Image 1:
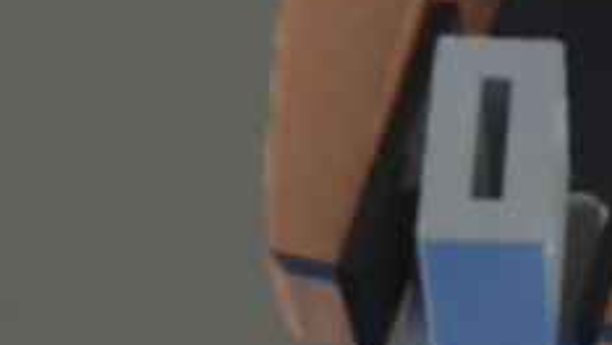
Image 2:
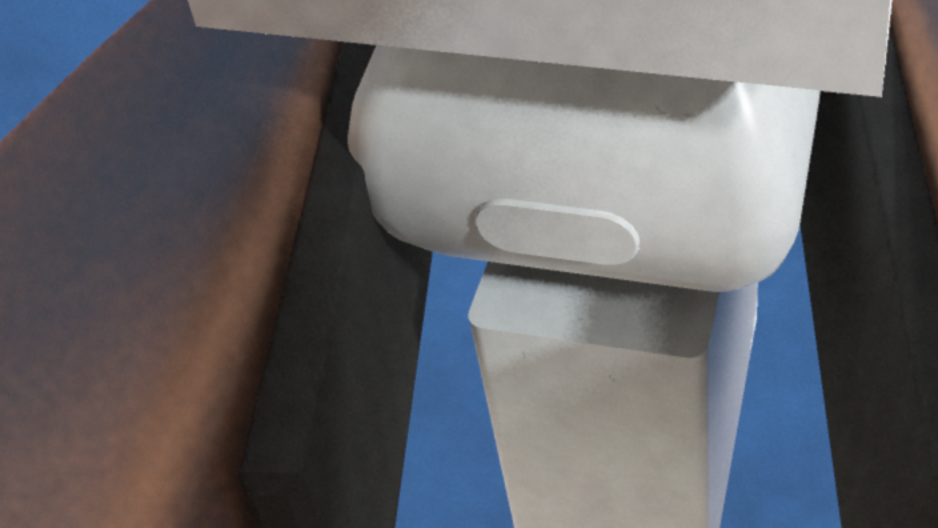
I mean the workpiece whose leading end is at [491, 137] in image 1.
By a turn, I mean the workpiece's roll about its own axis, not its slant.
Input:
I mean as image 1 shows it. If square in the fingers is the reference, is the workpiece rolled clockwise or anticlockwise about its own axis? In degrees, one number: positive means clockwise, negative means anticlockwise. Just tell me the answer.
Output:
-12
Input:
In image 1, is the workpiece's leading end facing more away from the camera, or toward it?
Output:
toward
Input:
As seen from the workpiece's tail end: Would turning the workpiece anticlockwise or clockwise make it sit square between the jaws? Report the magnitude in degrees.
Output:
12° anticlockwise
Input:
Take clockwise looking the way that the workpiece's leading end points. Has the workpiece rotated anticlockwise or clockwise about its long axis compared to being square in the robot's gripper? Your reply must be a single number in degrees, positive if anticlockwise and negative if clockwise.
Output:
-12
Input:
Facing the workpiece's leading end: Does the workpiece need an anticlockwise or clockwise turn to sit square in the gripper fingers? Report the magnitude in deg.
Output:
12° clockwise
